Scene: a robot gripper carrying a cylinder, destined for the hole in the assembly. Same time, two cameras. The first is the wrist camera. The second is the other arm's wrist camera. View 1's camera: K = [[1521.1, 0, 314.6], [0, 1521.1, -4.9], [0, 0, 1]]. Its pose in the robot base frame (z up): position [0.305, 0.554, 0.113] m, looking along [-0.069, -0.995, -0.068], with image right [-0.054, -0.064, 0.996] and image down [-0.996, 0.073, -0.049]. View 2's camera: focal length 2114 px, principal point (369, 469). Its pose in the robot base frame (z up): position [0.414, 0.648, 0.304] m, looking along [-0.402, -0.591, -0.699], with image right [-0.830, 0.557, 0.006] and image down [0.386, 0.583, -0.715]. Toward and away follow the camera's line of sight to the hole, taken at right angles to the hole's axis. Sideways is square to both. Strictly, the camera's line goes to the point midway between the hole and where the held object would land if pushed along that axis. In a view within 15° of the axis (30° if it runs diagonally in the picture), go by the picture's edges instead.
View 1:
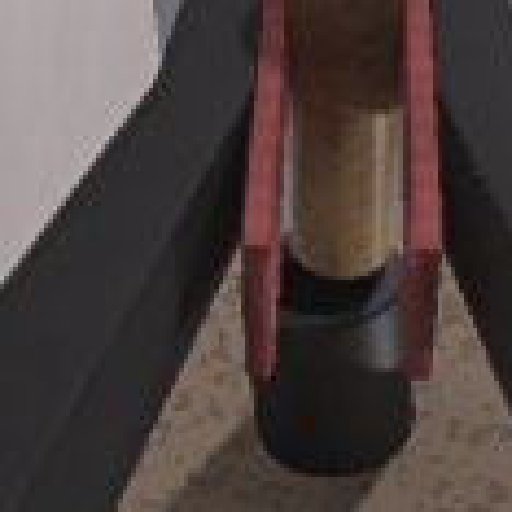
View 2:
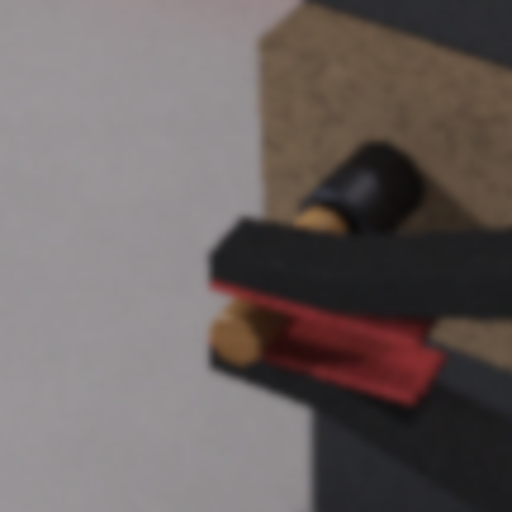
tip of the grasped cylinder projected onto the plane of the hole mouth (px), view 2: (334, 221)
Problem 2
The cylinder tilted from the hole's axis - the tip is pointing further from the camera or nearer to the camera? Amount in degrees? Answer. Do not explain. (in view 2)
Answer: further, 8.8 deg
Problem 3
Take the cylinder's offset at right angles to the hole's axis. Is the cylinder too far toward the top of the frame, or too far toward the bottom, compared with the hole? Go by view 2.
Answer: Too far toward the top
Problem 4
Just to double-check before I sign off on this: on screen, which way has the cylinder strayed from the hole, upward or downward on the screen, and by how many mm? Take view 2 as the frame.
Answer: Upward, 1.0 mm
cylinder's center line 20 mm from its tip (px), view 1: (345, 51)
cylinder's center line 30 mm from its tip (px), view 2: (238, 336)
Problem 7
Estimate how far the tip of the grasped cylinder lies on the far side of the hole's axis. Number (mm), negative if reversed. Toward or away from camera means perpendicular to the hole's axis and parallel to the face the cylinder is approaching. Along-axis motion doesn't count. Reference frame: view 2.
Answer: -1.5
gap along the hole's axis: 3.0 mm
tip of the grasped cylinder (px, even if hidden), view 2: (324, 231)
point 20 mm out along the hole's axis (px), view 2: (262, 301)
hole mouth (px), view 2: (334, 230)
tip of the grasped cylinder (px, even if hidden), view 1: (341, 243)
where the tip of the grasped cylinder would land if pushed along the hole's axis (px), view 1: (343, 272)
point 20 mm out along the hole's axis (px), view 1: (302, 64)
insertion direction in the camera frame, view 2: [0.52, -0.59, 0.61]
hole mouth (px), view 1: (321, 273)
